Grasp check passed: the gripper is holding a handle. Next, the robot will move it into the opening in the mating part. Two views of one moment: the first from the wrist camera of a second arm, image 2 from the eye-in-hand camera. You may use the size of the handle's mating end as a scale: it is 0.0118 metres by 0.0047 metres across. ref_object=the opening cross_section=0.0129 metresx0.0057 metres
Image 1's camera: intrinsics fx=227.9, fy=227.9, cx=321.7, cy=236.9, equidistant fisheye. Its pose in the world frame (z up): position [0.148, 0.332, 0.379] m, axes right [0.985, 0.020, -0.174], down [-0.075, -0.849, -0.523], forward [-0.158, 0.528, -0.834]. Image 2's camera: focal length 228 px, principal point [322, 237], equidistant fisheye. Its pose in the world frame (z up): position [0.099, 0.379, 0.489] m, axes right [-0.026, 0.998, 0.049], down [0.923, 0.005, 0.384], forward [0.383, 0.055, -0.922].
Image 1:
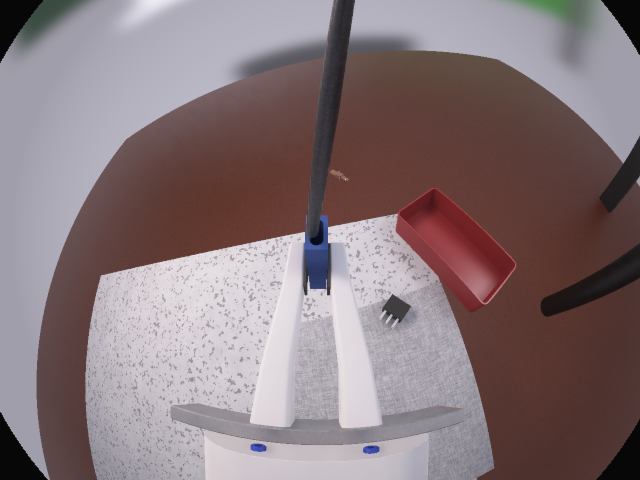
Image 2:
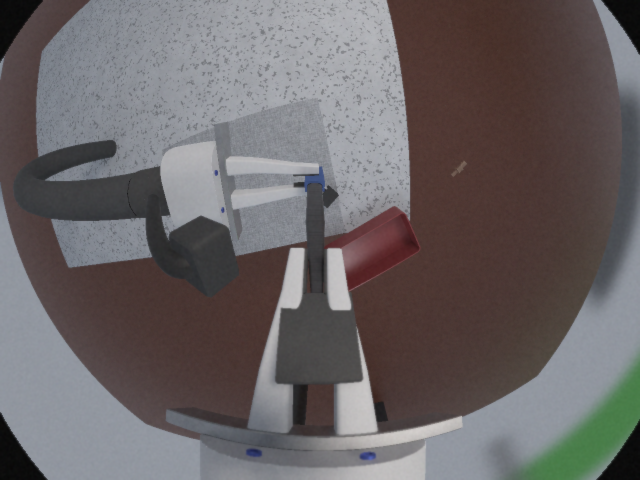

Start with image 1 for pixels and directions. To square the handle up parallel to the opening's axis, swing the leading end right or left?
Right

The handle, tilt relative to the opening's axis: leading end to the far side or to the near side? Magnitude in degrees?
Far side, 1 degree
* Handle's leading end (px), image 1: [311, 230]
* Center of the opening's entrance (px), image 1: [316, 231]
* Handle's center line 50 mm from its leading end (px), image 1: [326, 116]
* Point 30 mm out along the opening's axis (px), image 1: [314, 177]
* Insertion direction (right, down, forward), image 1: [0.00, 0.53, 0.85]
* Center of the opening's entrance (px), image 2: [314, 186]
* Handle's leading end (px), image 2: [314, 184]
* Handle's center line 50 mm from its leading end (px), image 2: [315, 219]
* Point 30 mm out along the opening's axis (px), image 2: [315, 200]
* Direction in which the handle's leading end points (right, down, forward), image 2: [-0.04, -0.62, 0.78]
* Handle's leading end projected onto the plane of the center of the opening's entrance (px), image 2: [314, 184]
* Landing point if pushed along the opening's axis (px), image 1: [311, 232]

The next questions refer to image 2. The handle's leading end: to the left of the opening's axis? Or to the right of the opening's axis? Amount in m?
Left, 0.0001 m
